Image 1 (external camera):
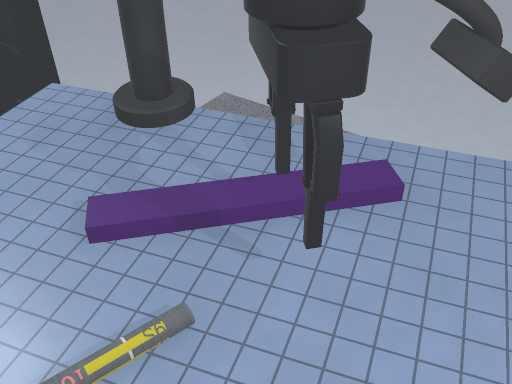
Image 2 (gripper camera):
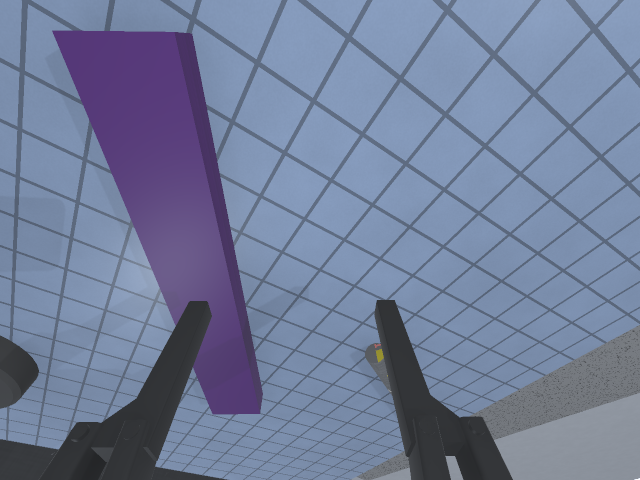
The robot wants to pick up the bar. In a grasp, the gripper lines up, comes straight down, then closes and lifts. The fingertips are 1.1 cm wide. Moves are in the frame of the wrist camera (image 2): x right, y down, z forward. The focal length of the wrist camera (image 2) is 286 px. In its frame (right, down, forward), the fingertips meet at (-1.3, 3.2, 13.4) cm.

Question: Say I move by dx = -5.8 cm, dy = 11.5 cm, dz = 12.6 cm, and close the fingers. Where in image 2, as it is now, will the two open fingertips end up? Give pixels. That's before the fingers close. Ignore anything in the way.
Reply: (199, 402) and (284, 401)

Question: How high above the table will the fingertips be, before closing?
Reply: 0.2 cm

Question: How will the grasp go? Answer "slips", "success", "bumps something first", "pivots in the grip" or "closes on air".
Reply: closes on air

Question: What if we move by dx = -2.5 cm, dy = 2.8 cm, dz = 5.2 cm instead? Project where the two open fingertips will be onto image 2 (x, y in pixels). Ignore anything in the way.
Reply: (201, 333) and (320, 332)

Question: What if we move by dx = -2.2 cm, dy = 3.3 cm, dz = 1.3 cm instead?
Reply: (176, 366) and (327, 365)

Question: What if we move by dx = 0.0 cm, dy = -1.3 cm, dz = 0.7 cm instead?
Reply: (214, 278) and (372, 277)

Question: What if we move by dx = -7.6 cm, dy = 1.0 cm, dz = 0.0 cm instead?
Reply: (45, 329) and (212, 328)

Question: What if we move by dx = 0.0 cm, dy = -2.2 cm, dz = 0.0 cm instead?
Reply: (210, 261) and (375, 261)

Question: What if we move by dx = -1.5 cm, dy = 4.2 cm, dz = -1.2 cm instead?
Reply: (163, 416) and (345, 413)
